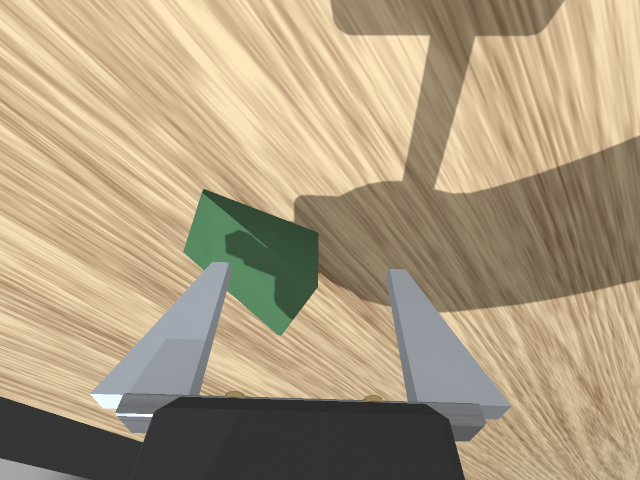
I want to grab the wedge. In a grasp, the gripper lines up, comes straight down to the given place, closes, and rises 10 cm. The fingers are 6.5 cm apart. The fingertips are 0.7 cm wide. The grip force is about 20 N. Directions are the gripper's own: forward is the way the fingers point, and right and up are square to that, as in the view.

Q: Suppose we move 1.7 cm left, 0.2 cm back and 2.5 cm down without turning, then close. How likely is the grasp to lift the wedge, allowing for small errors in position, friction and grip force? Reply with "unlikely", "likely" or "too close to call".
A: unlikely

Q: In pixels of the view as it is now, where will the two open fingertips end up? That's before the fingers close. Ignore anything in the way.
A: [199, 306] and [342, 311]

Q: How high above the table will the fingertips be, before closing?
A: 4.0 cm
